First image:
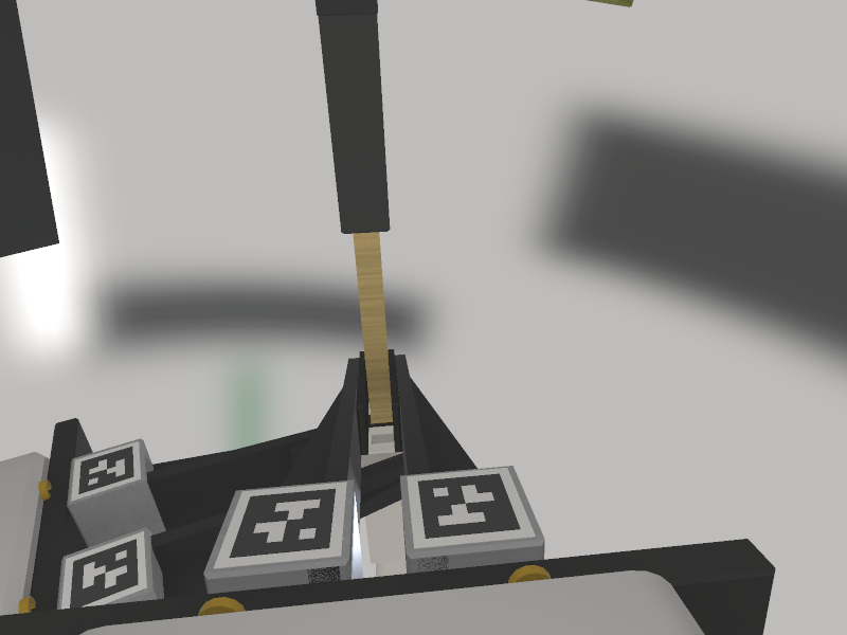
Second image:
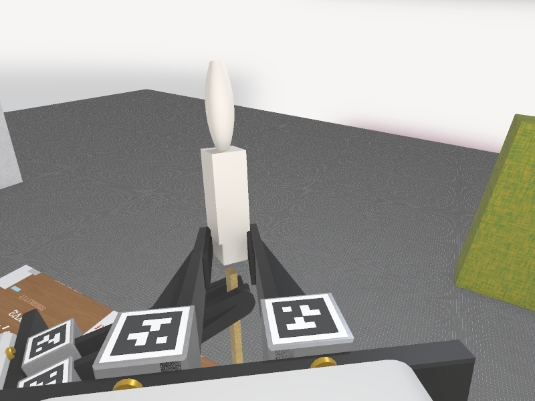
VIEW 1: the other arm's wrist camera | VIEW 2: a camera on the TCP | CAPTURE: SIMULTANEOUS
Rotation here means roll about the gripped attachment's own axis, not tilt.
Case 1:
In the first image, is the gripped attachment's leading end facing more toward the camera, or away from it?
toward
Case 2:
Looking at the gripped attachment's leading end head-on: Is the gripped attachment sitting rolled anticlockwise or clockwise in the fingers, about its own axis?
clockwise
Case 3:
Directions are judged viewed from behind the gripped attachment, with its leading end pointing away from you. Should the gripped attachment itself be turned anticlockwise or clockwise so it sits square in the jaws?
clockwise
